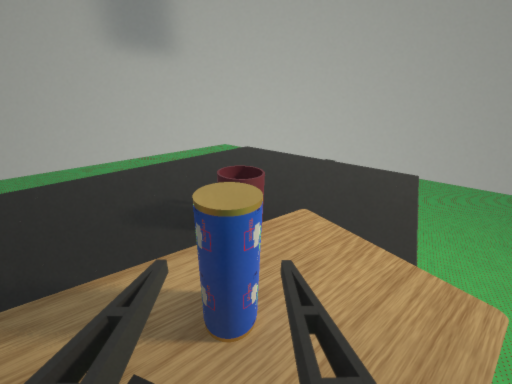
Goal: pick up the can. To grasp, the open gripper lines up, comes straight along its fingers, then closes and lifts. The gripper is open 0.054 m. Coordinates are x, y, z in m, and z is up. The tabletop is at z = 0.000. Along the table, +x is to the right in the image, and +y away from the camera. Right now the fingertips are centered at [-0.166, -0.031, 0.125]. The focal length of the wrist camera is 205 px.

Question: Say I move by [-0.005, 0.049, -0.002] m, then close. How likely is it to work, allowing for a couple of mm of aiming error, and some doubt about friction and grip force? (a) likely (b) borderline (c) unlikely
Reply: c

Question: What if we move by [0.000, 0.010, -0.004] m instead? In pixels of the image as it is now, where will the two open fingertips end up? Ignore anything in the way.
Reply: [175, 257] and [278, 258]

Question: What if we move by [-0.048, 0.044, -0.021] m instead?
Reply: [127, 242] and [204, 242]
